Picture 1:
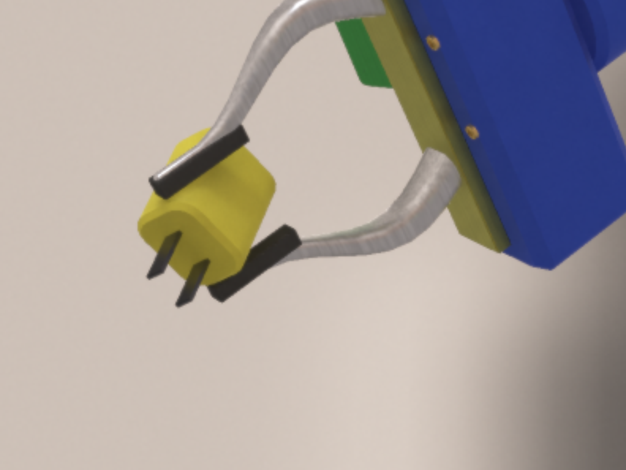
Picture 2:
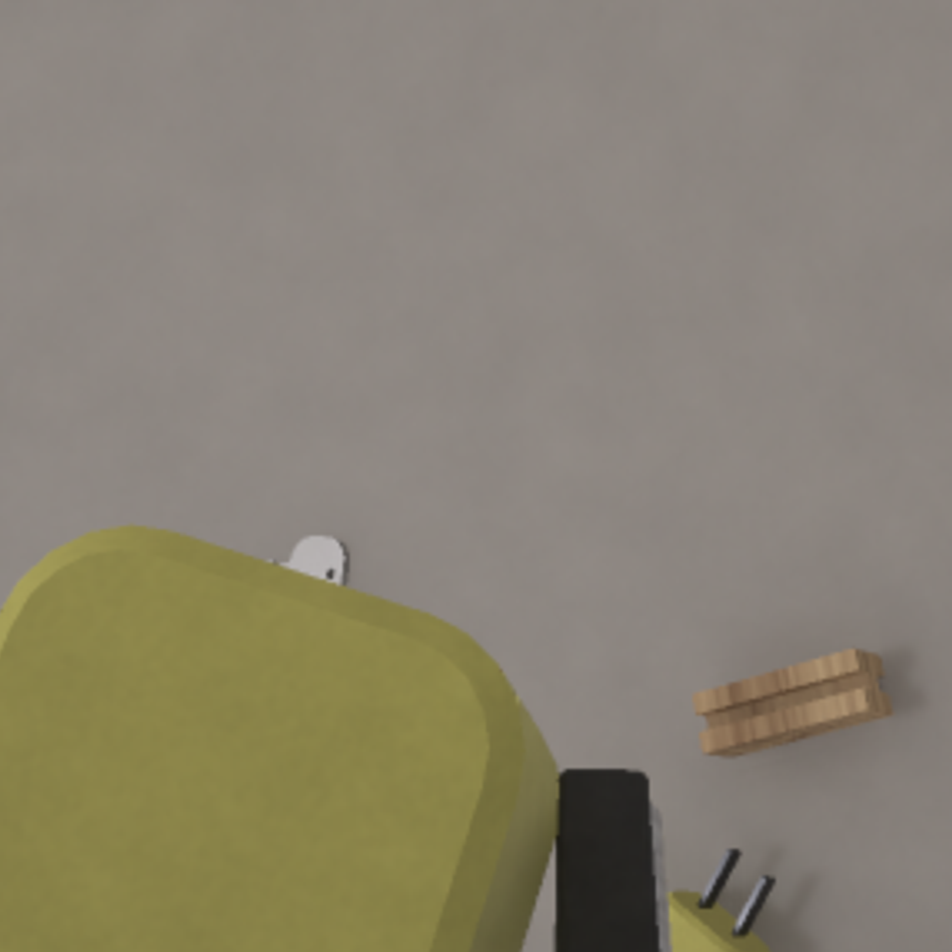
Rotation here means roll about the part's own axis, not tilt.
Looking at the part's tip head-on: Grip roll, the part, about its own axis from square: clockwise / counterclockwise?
counterclockwise
